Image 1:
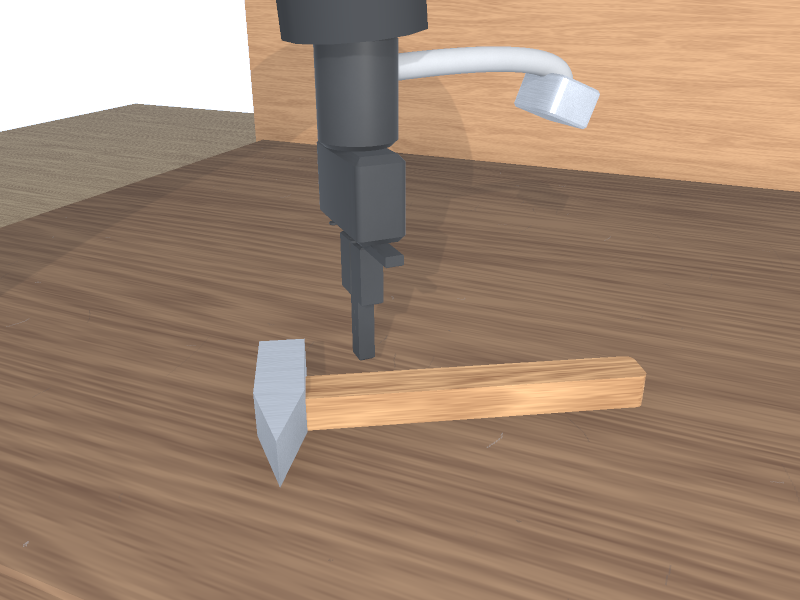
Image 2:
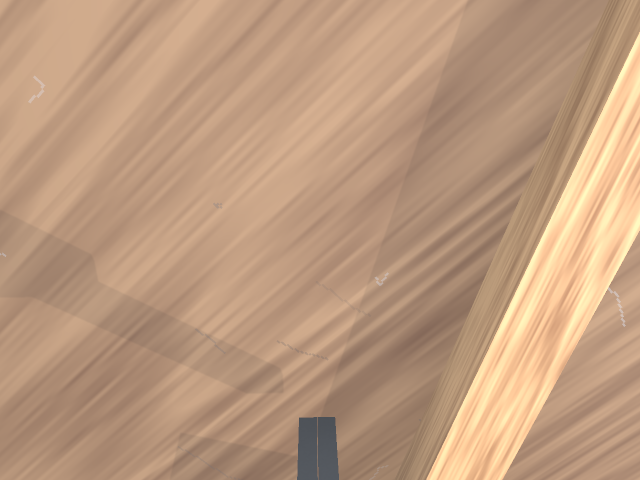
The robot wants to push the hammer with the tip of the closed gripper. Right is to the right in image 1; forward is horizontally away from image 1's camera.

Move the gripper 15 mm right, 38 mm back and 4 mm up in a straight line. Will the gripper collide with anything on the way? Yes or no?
Yes
